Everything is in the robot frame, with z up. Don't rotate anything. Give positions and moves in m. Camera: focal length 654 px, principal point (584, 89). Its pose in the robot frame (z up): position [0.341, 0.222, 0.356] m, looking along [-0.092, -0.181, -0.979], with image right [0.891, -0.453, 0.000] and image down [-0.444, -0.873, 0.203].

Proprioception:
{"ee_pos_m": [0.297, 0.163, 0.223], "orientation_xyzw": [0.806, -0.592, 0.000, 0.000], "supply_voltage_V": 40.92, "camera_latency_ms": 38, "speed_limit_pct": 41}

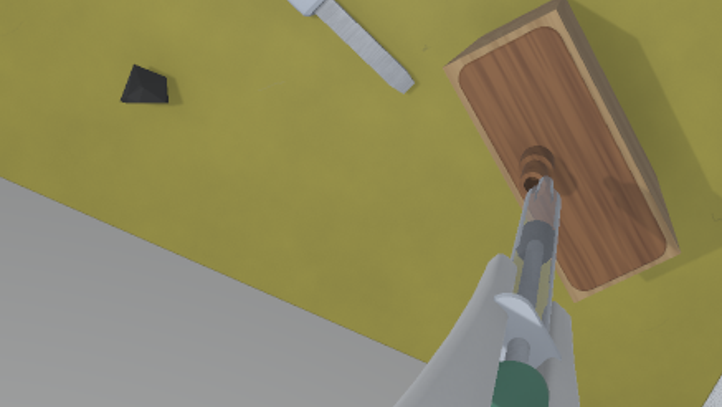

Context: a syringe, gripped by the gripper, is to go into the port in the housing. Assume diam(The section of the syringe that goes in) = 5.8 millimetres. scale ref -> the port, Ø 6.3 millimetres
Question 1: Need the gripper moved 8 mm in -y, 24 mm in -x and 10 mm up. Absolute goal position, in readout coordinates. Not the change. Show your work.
Now at [0.297, 0.163, 0.223]
Move by [-0.024, -0.008, 0.010]
x: 0.297 - 0.024 = 0.273
y: 0.163 - 0.008 = 0.155
z: 0.223 + 0.010 = 0.233
Answer: [0.273, 0.155, 0.233]
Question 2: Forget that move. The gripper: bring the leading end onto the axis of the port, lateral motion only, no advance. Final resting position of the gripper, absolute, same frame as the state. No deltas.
[0.287, 0.157, 0.223]
